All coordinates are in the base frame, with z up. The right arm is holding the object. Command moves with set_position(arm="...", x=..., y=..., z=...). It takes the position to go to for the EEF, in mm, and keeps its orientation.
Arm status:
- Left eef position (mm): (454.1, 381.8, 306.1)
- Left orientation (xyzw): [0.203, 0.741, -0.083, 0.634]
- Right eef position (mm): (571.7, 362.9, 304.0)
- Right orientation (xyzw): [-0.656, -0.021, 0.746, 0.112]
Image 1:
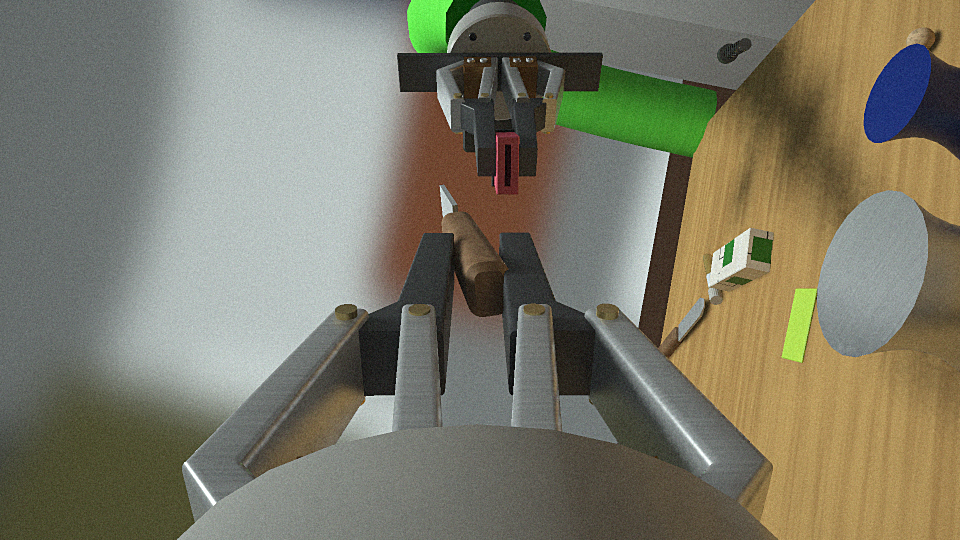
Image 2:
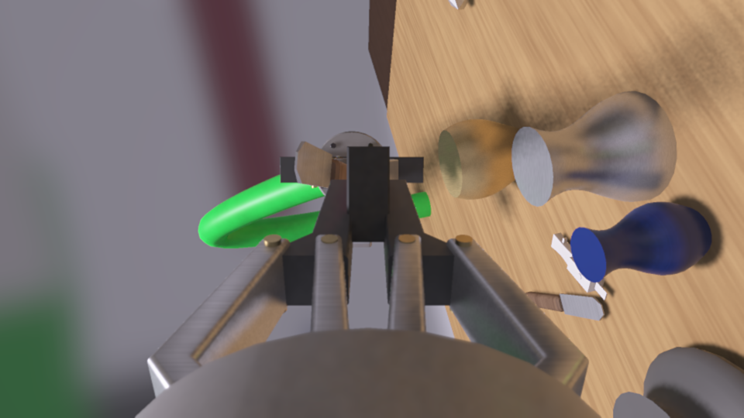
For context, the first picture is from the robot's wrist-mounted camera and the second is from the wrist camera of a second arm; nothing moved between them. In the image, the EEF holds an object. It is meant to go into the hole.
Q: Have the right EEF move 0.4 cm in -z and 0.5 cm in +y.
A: set_position(arm="right", x=571.7, y=367.9, z=300.0)
